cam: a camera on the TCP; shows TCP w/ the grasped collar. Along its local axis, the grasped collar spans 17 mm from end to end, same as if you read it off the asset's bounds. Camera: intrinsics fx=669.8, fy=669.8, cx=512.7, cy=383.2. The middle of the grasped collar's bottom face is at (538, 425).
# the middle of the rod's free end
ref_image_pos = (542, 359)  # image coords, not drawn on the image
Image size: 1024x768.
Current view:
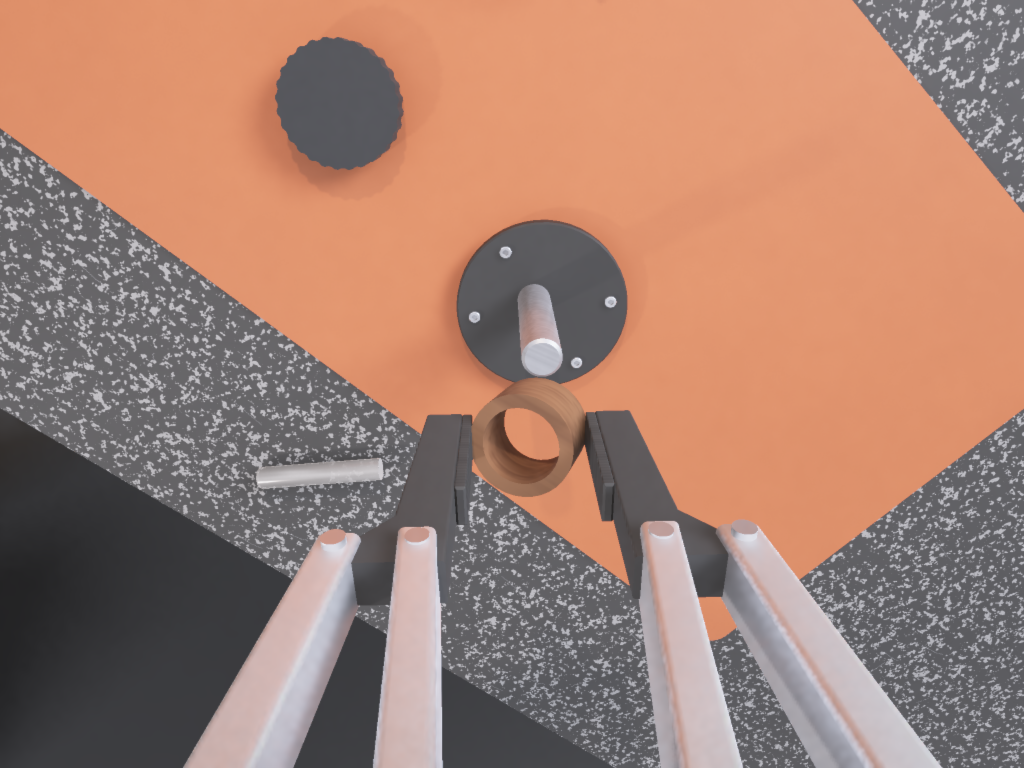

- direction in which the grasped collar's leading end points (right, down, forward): [0.30, -0.24, 0.92]
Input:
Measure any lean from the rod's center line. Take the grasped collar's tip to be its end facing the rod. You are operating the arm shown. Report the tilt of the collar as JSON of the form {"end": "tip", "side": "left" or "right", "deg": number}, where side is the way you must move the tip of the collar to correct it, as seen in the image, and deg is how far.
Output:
{"end": "tip", "side": "left", "deg": 17}
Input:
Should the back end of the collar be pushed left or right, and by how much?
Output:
Right, 17°
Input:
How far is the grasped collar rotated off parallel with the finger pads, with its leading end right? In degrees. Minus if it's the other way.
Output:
18
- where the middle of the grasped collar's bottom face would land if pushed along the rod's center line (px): (531, 355)
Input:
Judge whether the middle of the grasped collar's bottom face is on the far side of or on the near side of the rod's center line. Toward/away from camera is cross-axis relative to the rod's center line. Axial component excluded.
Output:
near side
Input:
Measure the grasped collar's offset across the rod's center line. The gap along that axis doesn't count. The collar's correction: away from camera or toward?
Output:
Away from the camera.
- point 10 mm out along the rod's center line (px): (543, 370)
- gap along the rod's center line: 5.0 cm
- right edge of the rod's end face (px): (559, 356)
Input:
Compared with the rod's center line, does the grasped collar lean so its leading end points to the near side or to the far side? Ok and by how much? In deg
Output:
far side, 12°
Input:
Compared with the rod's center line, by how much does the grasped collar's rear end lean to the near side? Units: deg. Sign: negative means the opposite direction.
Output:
12
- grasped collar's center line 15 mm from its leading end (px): (523, 443)
